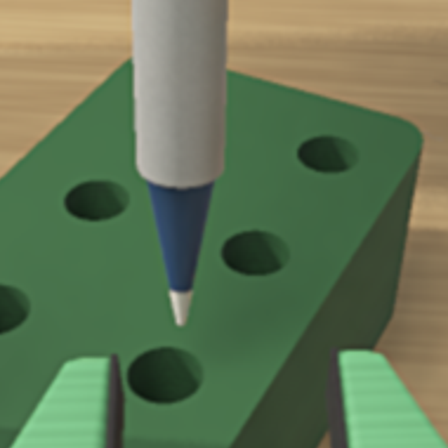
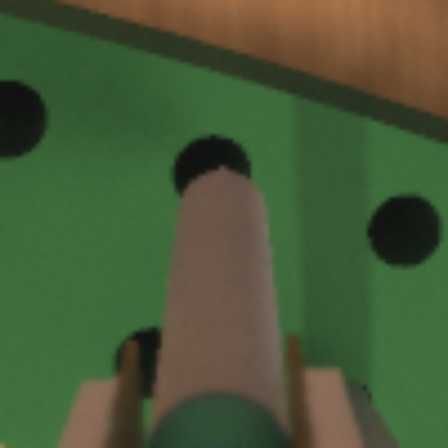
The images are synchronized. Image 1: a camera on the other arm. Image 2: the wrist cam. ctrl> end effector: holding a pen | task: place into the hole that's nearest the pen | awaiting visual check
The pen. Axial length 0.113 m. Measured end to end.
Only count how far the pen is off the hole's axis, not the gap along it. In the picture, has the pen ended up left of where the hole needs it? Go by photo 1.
No
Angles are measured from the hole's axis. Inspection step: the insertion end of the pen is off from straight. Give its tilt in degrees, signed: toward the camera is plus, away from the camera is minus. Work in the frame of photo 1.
8°
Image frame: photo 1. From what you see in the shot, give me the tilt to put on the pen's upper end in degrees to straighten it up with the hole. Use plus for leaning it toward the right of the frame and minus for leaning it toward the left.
-2°
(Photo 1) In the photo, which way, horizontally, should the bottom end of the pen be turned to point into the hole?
Right
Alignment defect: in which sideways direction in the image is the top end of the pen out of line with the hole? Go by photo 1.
Right
